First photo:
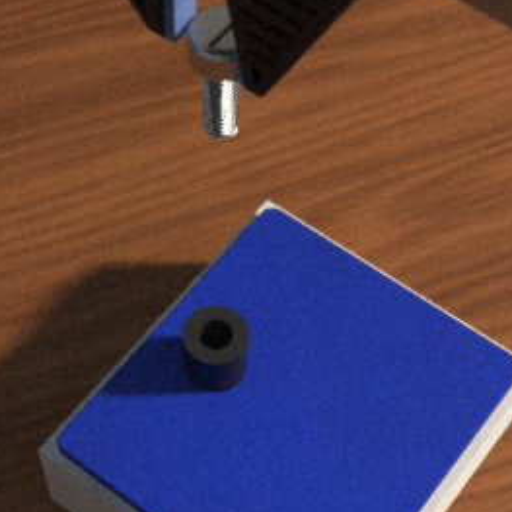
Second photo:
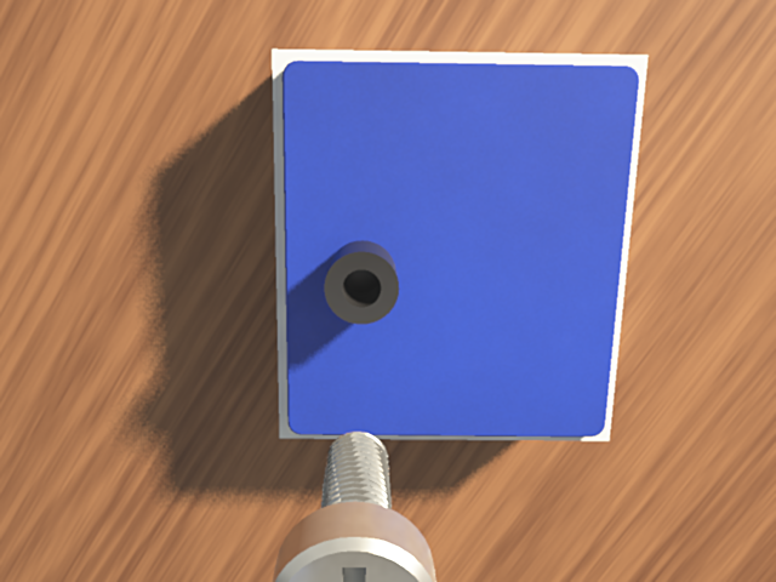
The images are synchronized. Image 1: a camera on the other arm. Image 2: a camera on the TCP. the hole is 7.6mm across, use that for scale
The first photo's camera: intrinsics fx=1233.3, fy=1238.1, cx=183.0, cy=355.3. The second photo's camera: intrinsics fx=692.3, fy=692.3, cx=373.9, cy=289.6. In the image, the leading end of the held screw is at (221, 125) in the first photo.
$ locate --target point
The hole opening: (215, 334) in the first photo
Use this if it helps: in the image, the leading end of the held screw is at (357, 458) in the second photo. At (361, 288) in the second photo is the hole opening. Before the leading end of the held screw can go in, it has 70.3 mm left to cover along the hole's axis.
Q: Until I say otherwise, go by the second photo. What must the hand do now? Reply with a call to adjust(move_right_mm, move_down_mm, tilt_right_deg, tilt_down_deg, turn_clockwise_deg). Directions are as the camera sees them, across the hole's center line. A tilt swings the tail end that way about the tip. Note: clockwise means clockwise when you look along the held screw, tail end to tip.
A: adjust(0.0, -0.2, 0, 0, 0)
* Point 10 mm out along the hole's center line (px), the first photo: (216, 310)
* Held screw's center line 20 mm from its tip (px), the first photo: (223, 41)
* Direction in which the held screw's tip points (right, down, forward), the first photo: [0.01, 0.48, 0.88]
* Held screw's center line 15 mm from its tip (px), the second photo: (355, 551)
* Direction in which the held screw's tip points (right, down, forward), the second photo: [-0.01, -0.23, 0.97]
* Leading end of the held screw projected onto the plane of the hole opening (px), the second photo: (361, 289)
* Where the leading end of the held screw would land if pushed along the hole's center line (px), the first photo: (215, 334)

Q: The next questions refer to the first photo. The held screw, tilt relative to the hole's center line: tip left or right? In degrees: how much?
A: 0°
